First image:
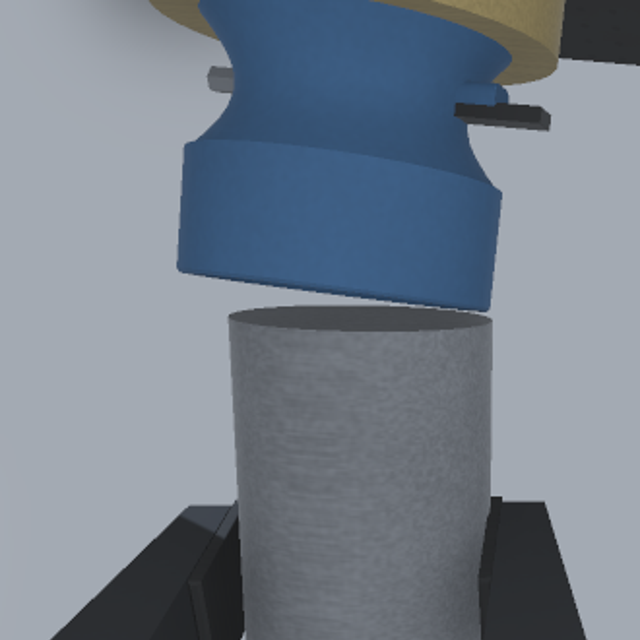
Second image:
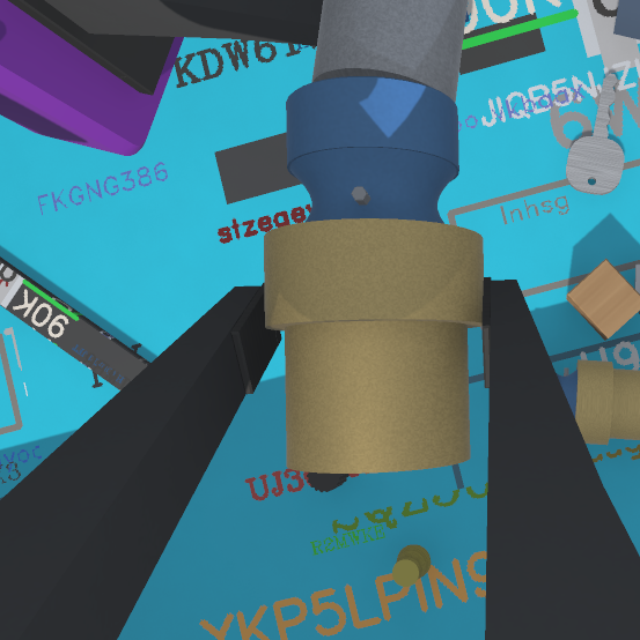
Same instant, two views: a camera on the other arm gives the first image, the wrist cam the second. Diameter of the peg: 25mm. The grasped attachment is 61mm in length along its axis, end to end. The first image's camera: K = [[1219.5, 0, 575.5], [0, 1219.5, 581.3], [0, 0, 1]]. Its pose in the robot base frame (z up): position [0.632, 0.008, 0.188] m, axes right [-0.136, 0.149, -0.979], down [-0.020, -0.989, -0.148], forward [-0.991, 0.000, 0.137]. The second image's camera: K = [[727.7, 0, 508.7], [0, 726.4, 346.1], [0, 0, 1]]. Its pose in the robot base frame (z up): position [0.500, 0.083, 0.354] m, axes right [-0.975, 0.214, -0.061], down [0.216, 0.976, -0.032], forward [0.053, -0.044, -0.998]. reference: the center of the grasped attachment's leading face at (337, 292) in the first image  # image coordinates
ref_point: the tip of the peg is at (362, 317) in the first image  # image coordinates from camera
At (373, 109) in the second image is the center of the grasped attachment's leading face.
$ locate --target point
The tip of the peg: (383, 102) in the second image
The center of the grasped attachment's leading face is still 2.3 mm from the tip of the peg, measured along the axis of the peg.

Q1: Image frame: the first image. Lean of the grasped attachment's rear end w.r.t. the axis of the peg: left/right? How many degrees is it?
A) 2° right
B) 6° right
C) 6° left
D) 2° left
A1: B

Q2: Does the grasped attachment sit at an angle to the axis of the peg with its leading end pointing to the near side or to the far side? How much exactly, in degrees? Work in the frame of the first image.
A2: 6° to the near side

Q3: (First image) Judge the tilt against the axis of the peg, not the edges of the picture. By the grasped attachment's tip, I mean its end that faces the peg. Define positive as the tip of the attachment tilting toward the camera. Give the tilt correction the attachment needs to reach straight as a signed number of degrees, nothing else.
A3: -6
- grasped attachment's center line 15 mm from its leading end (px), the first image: (351, 128)
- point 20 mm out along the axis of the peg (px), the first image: (358, 94)
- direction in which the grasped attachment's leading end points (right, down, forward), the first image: [-0.12, 0.97, 0.19]
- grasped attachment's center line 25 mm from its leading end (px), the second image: (376, 251)
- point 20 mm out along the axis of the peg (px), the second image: (369, 212)
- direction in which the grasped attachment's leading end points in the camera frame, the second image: [-0.02, -1.00, 0.03]
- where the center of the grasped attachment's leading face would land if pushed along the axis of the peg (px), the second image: (375, 96)
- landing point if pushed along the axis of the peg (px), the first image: (337, 316)

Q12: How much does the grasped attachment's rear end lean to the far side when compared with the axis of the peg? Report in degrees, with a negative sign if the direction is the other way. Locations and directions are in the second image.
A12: 2

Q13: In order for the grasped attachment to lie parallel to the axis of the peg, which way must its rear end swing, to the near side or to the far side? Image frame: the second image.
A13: near side

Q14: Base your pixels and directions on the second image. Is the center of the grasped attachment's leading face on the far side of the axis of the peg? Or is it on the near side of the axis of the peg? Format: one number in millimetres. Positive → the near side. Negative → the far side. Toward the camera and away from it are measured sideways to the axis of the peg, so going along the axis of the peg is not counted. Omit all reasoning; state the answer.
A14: 2

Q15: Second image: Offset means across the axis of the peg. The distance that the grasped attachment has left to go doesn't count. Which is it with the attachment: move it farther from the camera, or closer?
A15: Move it farther from the camera, 2 mm.

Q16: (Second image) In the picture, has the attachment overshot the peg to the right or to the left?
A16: It has overshot to the left.
